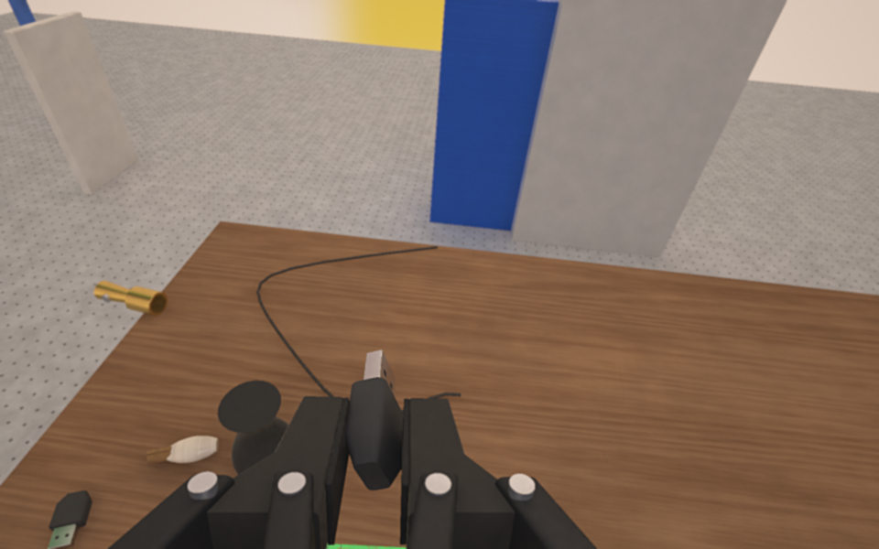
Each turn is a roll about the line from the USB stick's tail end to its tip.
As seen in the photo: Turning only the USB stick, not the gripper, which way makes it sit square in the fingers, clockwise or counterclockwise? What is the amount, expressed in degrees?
19 degrees clockwise
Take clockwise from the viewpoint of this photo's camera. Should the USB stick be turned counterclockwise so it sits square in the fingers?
no
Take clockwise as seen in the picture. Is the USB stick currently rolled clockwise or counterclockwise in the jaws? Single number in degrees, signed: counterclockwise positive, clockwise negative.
19
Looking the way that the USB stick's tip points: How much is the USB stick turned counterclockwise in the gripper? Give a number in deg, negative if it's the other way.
19
